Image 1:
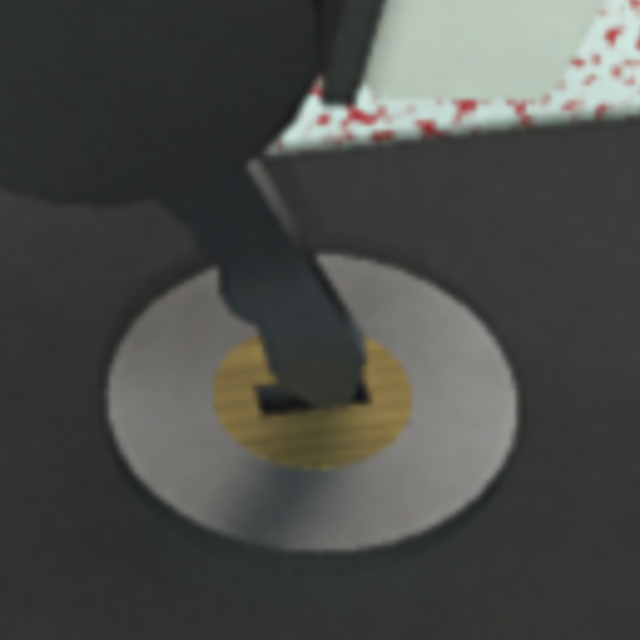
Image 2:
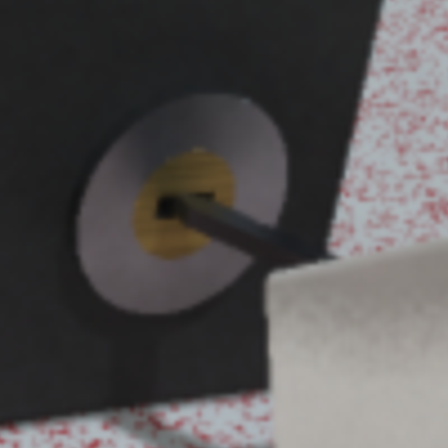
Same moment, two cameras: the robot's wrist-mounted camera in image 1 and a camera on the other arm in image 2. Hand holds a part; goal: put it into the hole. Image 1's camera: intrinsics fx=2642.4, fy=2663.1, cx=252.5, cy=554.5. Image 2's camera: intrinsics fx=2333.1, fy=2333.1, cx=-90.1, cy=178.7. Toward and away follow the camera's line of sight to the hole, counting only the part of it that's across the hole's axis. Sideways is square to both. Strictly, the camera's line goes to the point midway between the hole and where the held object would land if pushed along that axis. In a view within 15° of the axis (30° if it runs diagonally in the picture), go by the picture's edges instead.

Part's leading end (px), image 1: (336,394)
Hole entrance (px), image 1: (312,394)
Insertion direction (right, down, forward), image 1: [-0.03, 0.65, 0.76]
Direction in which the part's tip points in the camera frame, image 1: [0.40, 0.55, 0.73]
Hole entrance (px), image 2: (184,205)
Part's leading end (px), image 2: (178,202)
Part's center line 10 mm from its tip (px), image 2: (261,239)
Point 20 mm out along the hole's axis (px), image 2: (295,295)
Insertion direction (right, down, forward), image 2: [-0.43, -0.42, 0.80]
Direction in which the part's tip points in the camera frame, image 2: [-0.77, -0.36, 0.52]
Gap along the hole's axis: 0.6 mm
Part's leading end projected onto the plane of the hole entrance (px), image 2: (174,199)
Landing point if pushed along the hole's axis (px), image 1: (336,401)

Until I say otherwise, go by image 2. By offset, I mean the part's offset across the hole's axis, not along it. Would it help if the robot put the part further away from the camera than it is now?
Yes

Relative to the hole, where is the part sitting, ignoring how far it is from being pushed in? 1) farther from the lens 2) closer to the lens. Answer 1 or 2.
2

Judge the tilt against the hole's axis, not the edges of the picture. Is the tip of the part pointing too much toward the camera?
Yes

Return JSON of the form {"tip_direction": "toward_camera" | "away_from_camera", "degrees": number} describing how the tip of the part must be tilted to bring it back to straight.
{"tip_direction": "away_from_camera", "degrees": 22}

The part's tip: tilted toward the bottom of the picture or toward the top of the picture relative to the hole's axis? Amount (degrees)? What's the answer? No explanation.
14 degrees down

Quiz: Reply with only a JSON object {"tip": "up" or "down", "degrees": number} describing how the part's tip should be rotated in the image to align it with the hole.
{"tip": "up", "degrees": 14}
